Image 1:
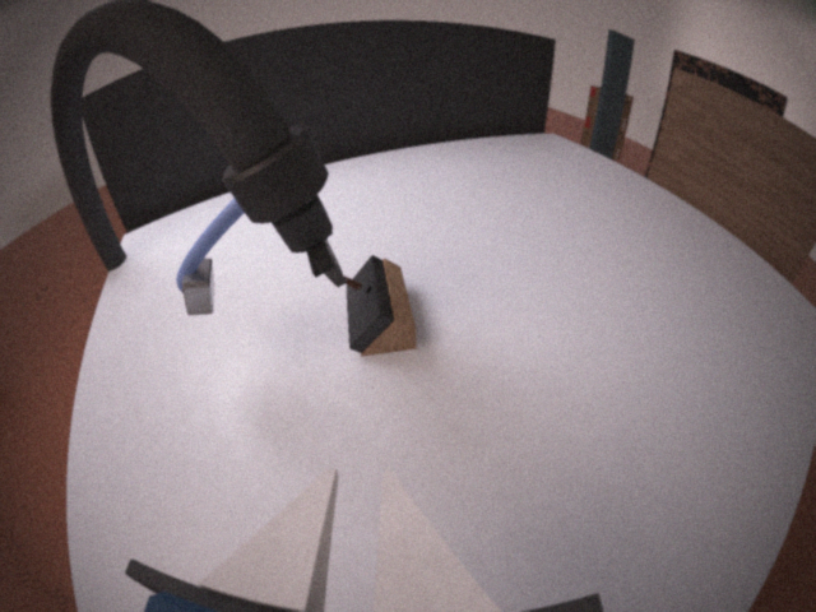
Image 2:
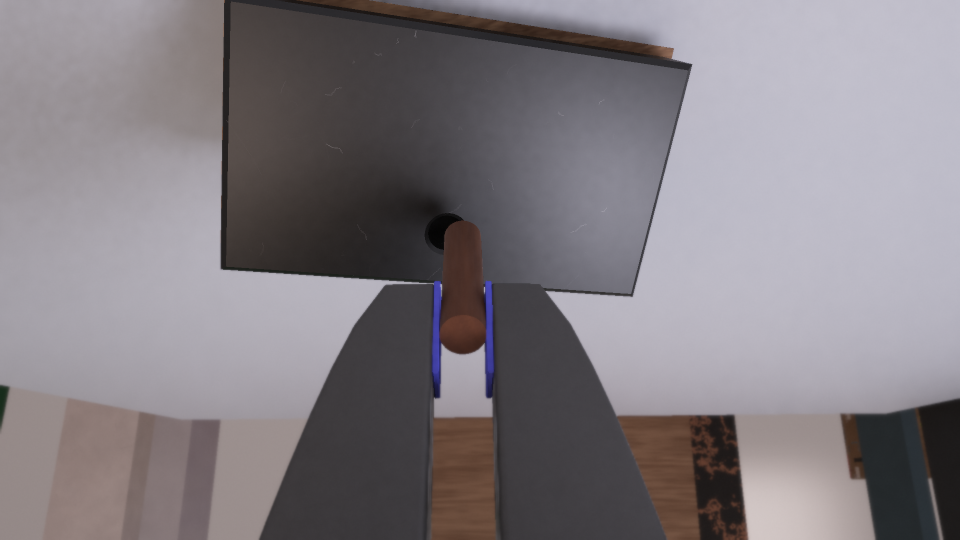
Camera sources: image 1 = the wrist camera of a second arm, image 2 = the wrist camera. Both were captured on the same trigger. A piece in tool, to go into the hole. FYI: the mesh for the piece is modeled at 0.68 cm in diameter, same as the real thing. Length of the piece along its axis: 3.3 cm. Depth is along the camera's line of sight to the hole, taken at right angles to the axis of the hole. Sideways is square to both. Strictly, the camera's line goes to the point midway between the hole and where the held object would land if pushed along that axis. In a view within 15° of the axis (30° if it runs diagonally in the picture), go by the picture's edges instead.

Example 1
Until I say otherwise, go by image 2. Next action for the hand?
Swing the piece's tail end 10° to the right, pivoting on its tip. Shift the piece 3 mm to the left and 2 mm away from the viewer. Then guide it straight in.
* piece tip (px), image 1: x=359, y=286
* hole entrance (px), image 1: x=368, y=289
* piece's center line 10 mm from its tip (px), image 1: x=351, y=282
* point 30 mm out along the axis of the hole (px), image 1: x=341, y=276
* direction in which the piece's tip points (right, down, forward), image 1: [0.66, 0.33, 0.68]
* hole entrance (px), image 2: x=446, y=234
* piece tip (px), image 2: x=462, y=237
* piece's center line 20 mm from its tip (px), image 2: x=462, y=290
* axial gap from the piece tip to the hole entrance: 9 mm
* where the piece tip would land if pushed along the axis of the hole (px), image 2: x=455, y=222
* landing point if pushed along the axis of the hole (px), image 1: x=366, y=290
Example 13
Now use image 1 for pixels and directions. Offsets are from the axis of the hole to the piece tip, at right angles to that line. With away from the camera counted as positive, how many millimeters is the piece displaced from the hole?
3 mm
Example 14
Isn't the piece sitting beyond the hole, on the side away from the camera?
Yes
